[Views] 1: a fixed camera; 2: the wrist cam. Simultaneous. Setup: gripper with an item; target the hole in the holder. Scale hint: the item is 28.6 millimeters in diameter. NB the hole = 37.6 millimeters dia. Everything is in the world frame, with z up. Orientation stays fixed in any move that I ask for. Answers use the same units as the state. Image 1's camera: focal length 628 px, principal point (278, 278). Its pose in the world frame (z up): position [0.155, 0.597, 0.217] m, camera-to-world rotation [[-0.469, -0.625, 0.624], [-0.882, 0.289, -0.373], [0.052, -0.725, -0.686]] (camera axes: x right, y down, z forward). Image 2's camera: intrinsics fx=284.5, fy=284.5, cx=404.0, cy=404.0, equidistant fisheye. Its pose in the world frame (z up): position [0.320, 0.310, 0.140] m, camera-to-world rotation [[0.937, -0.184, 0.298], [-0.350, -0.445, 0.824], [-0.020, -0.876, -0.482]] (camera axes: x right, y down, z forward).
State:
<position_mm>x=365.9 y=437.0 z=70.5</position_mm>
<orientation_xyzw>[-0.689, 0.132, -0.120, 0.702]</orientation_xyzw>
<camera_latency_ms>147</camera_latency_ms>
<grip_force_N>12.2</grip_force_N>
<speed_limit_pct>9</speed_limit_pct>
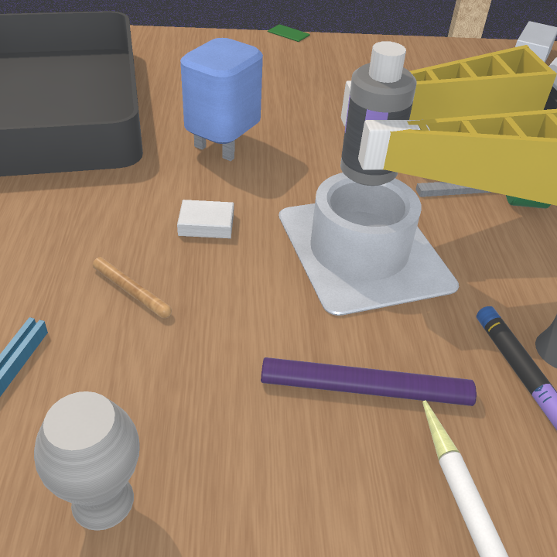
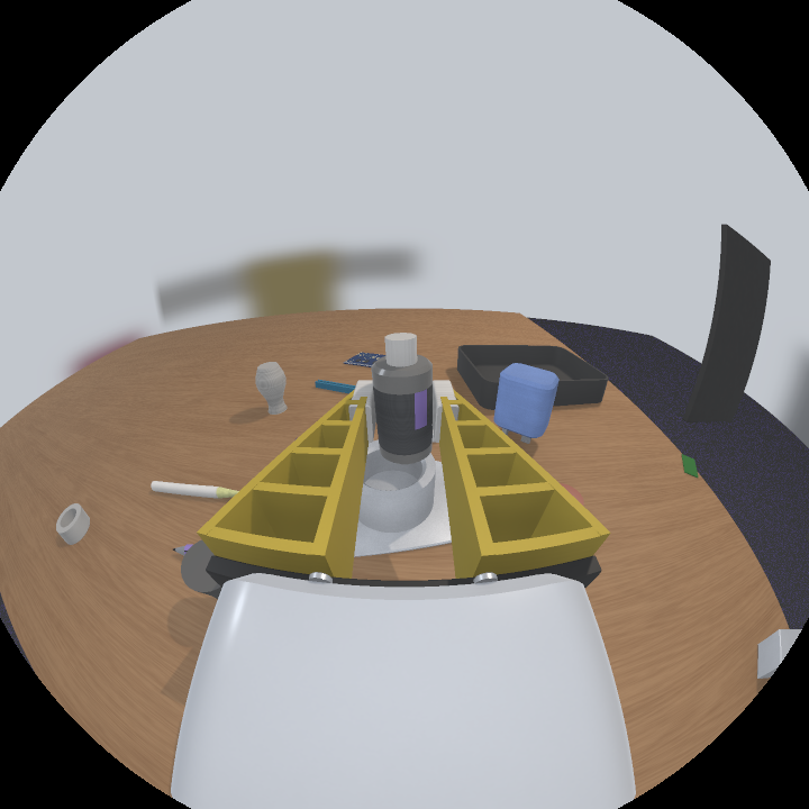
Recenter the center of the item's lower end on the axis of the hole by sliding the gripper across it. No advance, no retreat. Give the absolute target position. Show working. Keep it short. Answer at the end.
Now at x=365.9 y=437.0 z=70.5
Move by x=-8.5 y=3.9 z=0.0
x: 365.9 - 8.5 = 357.4
y: 437.0 + 3.9 = 440.9
z: 70.5 + 0.0 = 70.5
Final answer: x=357.4 y=440.9 z=70.5
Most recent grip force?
12.2 N
